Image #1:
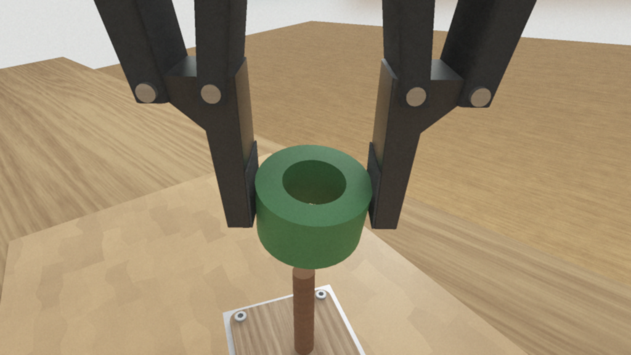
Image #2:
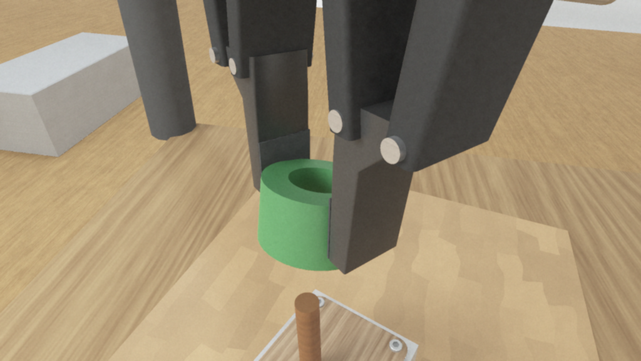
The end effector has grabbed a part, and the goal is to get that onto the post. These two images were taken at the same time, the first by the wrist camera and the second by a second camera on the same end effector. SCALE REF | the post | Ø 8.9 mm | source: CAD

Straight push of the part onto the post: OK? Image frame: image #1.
No. Swing the part's tail end 4 degrees to the left and 13 degrees further from the camera, pivoting on its leading end. Shift the part 5.1 mm further from the camera. Then push it straight on.

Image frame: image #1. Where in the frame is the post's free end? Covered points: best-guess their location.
(303, 270)

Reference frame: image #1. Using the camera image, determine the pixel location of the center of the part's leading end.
(309, 224)

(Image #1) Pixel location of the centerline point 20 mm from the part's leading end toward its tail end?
(314, 182)

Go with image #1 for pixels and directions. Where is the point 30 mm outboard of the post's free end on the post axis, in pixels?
(303, 207)

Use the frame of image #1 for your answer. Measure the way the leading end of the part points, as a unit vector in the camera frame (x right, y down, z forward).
[-0.09, 0.73, 0.68]

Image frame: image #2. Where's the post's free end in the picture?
(306, 302)

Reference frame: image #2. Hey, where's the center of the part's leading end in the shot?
(312, 237)

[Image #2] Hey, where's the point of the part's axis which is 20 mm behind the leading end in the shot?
(320, 181)

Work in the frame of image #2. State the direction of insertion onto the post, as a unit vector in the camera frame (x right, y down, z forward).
[0.02, 0.83, 0.55]

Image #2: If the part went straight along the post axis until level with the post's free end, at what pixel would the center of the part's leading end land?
(315, 291)

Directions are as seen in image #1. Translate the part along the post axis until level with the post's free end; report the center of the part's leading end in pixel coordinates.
(309, 280)

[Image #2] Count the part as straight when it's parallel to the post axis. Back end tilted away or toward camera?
away

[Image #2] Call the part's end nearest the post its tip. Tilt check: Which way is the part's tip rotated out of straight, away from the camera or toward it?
The tip is rotated 10° toward the camera.
